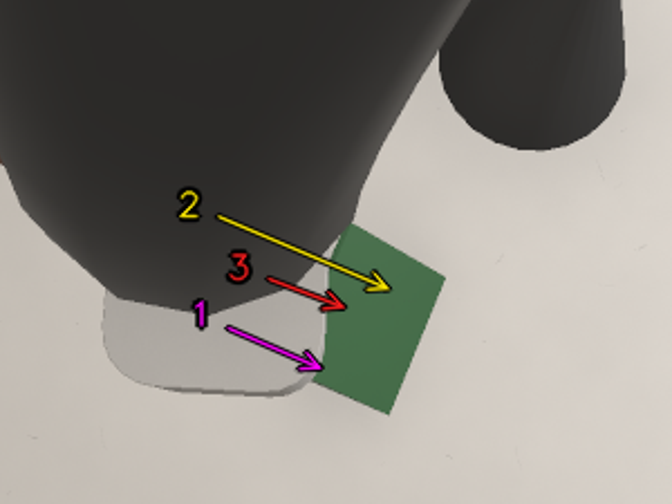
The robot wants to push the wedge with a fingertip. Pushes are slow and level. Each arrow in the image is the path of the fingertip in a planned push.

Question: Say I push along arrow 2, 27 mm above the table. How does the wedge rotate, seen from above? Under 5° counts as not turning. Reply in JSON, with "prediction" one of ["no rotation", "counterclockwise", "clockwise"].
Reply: {"prediction": "clockwise"}
